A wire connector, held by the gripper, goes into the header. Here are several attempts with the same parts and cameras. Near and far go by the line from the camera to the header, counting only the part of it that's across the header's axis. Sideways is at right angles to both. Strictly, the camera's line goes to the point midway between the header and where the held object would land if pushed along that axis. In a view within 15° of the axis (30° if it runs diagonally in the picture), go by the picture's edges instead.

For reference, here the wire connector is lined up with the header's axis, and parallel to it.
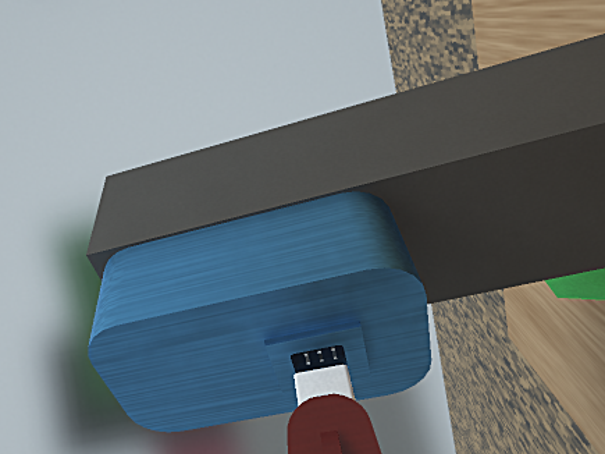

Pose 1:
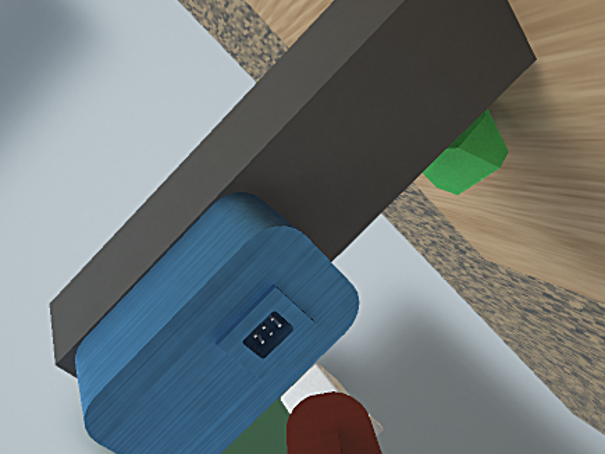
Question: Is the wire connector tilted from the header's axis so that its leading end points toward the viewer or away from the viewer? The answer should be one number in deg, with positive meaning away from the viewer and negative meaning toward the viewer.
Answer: 0
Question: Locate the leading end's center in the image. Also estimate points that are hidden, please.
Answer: (308, 389)
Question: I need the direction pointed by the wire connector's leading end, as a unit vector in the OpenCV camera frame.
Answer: [-0.28, -0.41, 0.87]

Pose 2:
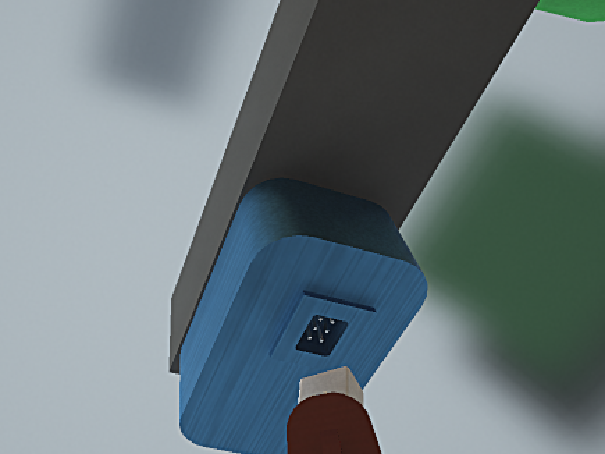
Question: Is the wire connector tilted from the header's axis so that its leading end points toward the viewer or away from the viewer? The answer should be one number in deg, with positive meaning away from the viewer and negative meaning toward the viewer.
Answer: 7
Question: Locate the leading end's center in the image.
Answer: (331, 385)
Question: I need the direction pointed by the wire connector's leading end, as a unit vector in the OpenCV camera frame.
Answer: [0.21, -0.54, 0.82]

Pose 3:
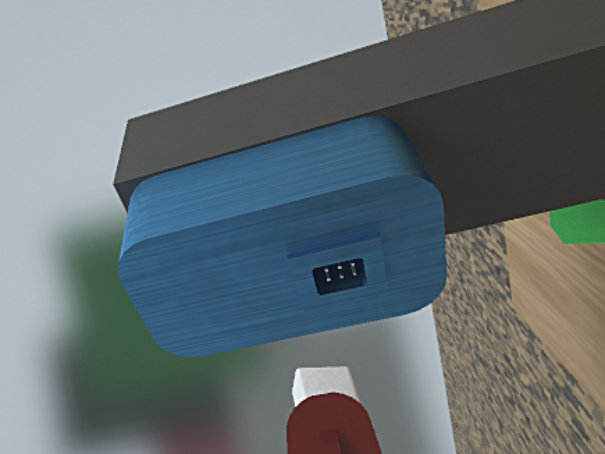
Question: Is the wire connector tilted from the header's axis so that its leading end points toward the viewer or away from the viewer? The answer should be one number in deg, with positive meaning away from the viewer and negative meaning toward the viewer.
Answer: 0
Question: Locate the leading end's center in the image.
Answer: (319, 379)
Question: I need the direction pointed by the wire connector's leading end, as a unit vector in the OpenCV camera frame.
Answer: [-0.05, -0.64, 0.77]

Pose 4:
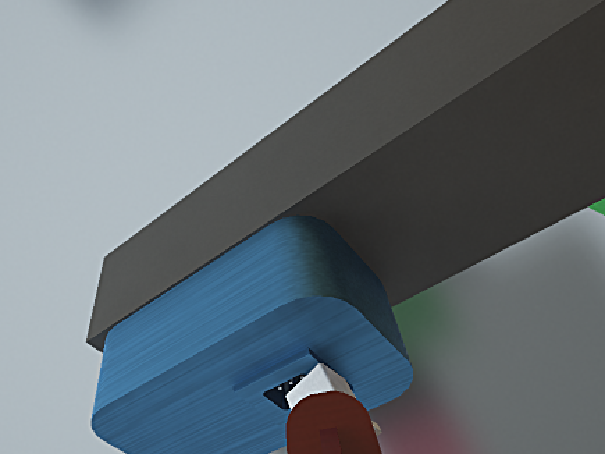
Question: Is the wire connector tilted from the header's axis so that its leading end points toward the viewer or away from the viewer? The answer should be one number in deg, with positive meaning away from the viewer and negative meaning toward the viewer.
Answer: 12
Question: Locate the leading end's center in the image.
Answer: (315, 387)
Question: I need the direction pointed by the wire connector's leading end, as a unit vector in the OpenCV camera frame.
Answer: [-0.13, -0.44, 0.89]
